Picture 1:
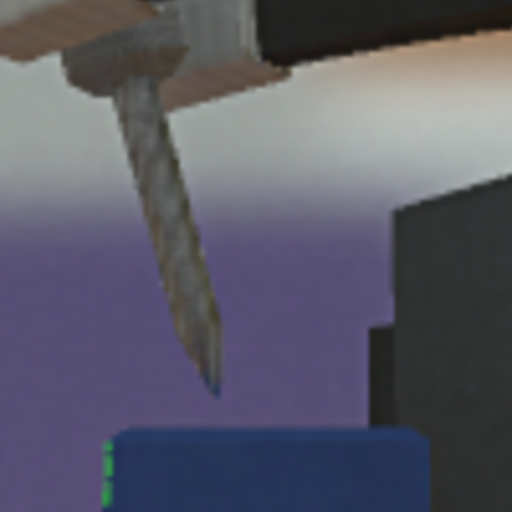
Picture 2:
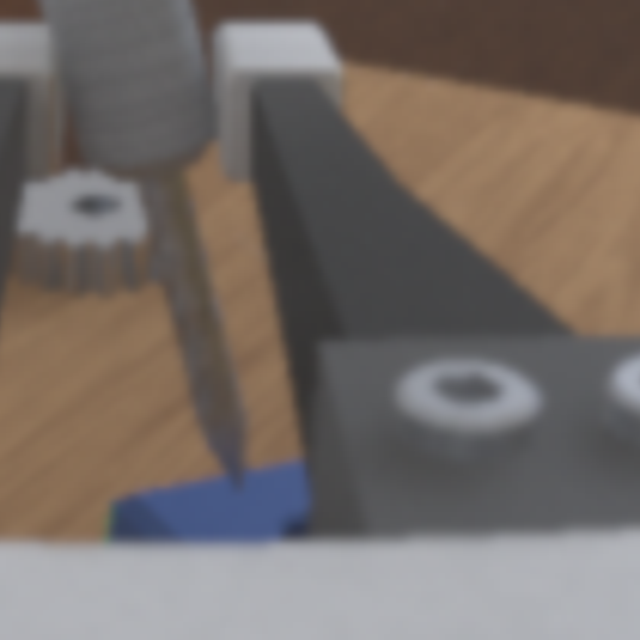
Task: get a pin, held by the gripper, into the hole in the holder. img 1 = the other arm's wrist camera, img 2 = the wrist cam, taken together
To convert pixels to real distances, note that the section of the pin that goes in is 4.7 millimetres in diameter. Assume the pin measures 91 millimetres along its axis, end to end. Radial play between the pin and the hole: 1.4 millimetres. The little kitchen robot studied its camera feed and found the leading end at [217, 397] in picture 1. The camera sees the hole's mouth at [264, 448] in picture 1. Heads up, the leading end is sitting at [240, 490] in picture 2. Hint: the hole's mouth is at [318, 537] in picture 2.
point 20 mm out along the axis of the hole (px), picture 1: [263, 267]
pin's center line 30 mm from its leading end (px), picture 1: [140, 112]
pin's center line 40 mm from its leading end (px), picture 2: [138, 90]
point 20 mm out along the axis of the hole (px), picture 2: [356, 353]
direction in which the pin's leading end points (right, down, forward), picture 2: [0.25, 0.95, 0.21]
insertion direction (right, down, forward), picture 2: [-0.12, 0.95, 0.29]
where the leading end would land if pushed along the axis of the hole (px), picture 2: [233, 526]
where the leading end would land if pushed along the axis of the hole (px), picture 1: [217, 437]
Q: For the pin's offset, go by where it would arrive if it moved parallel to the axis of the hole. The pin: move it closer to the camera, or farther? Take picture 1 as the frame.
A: Farther
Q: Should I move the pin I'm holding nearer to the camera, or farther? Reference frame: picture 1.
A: I should move it farther.
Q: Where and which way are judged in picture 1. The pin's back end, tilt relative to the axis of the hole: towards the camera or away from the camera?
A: towards
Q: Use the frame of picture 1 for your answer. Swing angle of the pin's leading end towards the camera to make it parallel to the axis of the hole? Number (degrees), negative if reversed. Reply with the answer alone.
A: 16.4
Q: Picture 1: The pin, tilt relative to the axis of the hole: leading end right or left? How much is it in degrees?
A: right, 14.5°
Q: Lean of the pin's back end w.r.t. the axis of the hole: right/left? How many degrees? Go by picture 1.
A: left, 14.5°
